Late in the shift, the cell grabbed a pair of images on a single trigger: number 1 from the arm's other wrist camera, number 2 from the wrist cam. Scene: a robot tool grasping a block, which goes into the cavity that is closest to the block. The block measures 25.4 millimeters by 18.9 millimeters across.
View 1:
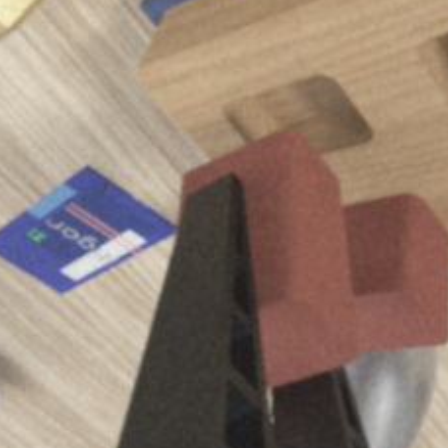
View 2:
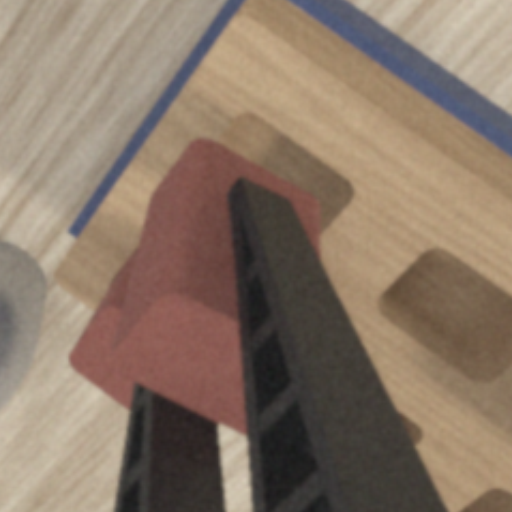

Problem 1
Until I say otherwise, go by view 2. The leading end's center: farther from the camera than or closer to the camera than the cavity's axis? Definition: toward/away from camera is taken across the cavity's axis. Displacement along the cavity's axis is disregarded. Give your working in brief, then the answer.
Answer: View 2: leading end at (233, 203), cavity at (273, 183)
View 1: leading end at (260, 181), cavity at (296, 123)
Let g be the gap along the axis, d the offset away from view 2's camera, and s the offset to the right in view 2
s ≈ -5.2 mm
In view 2 it looks 5.7 mm out along the axis: 0.53 g + 0.85 d + 0.03 s = 5.7
In view 1 it looks 12.1 mm out along the axis: 0.74 g + 0.38 d - 0.55 s = 12.1
Solving: g = 13.2 mm, d = -1.3 mm
Answer: closer

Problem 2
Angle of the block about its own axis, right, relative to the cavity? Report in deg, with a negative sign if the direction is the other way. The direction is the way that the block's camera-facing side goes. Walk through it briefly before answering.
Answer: Across its leading end, its midline runs from (170, 168) to (295, 236)
Matched to the cavity, that would run from (170, 168) to (295, 236)
So it's rolled about 0°
Answer: 0

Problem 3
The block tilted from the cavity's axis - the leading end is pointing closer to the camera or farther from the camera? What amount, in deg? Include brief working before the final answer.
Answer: Leading end at (233, 203)
30 mm back along its center line: (217, 344)
If it were straight, that would be at (184, 315)
The difference has a component of 16.5 px farther from the camera
At about 5.57 px/mm, that's 16.5 / 5.57 = 3.0 mm
Its tail end leans asin(3.0 / 30) = 6° that way, so its leading end points closer to the camera
Answer: closer, 6°

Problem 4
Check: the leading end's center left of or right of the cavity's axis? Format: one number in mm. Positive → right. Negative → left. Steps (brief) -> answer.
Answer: Leading end at (233, 203), cavity at (273, 183)
Gap along the axis ≈ 13.2 mm
Pushed straight in, it lands at (249, 166)
Its miss has a component of 27.9 px left
Scale that way ≈ 5.41 px/mm
Offset = 27.9 / 5.41 = 5.2 mm
Answer: -5.2

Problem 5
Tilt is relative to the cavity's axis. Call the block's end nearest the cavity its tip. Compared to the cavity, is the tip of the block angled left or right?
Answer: Left.

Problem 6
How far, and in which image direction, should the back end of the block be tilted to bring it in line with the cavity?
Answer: 11° to the left
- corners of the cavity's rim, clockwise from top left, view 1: (215, 106), (329, 70), (380, 139), (268, 168)
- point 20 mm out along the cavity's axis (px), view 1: (277, 205)
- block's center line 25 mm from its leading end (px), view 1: (260, 299)
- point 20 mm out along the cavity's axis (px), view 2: (250, 243)
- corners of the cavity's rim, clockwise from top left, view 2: (244, 105), (362, 189), (300, 257), (189, 177)
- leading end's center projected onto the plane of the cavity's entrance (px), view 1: (273, 129)

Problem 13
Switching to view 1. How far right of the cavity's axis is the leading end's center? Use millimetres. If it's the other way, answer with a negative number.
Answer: -4.0
